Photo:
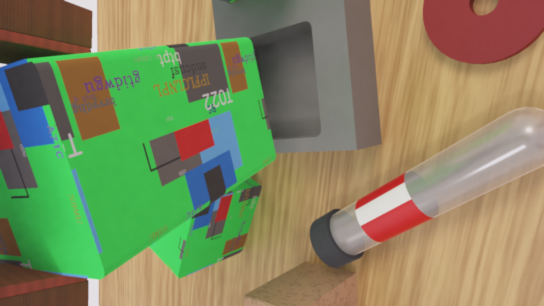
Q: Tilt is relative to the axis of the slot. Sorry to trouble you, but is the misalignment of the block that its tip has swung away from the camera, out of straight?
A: Yes
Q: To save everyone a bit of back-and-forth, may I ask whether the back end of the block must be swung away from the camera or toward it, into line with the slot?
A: Away
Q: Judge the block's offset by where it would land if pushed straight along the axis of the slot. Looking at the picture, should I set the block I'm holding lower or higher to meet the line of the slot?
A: higher
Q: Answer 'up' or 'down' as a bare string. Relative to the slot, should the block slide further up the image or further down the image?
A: up
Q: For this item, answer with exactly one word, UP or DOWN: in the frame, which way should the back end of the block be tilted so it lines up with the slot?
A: UP
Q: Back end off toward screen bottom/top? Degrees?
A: Toward screen bottom, 9°
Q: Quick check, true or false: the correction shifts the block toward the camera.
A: True
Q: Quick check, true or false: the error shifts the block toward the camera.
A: False
